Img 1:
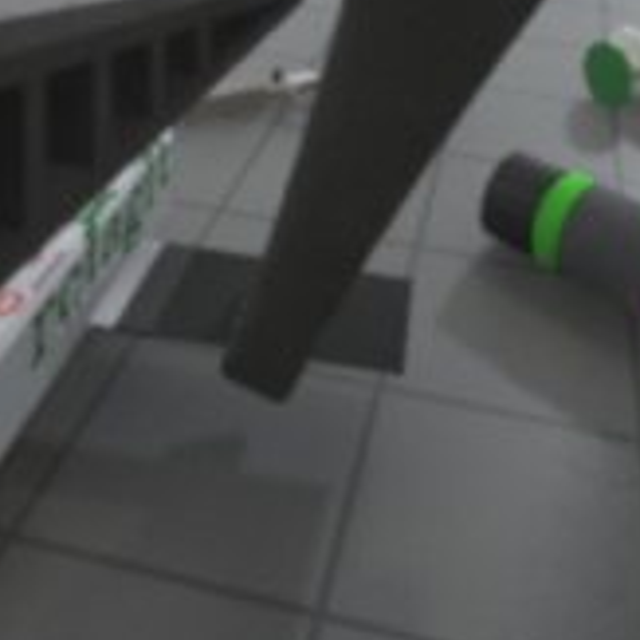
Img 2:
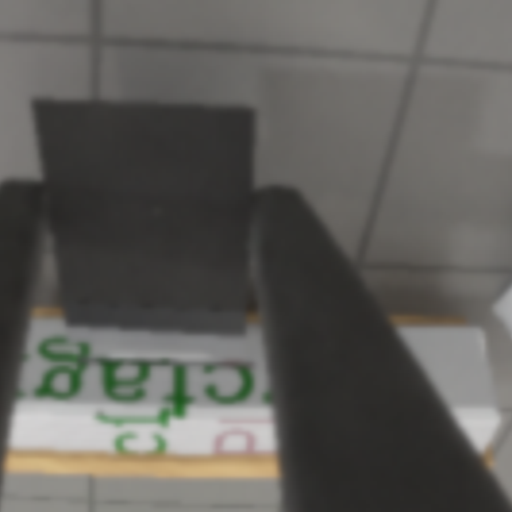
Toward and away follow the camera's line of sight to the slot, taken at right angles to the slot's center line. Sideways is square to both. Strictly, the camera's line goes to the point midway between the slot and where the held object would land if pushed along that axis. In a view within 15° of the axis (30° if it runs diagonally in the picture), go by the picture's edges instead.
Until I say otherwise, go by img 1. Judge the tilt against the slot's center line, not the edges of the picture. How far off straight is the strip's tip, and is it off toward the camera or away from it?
3°, toward the camera

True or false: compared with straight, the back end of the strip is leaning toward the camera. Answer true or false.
false

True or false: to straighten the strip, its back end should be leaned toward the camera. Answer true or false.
true

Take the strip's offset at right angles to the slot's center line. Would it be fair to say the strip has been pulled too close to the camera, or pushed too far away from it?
pushed
